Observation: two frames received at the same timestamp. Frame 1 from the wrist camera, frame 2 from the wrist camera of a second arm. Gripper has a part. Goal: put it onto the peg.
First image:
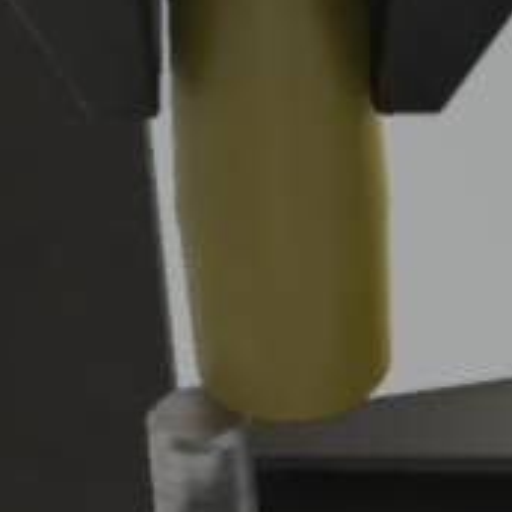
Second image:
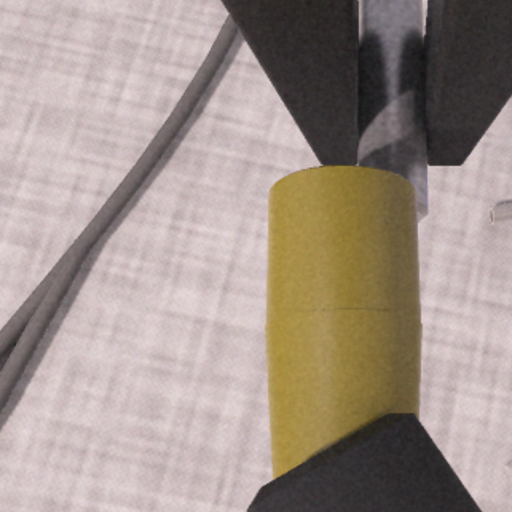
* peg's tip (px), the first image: (199, 412)
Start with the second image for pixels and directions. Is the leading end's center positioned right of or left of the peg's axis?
left
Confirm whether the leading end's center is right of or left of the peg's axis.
left
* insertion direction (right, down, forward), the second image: [0.00, -0.95, 0.32]
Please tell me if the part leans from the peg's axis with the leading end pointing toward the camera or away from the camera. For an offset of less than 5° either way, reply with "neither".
neither
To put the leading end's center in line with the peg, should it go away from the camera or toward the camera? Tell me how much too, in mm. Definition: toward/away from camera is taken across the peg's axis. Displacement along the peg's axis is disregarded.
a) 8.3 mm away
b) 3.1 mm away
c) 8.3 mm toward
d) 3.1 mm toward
a
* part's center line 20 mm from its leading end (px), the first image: (279, 159)
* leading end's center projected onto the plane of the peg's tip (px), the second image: (342, 190)
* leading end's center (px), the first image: (293, 359)
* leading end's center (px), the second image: (342, 194)
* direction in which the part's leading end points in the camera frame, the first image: [0.09, 0.81, 0.59]
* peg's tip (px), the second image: (393, 218)
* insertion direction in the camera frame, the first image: [0.04, 0.82, 0.57]
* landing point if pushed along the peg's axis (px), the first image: (293, 363)
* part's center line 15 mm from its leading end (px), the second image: (343, 320)
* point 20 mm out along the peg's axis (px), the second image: (395, 374)
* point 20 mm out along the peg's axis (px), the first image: (184, 206)
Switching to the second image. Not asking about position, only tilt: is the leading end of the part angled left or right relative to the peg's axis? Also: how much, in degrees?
left, 1°
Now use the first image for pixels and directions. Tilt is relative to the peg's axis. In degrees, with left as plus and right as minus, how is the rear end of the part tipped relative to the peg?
+2°
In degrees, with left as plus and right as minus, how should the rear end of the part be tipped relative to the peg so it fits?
-2°
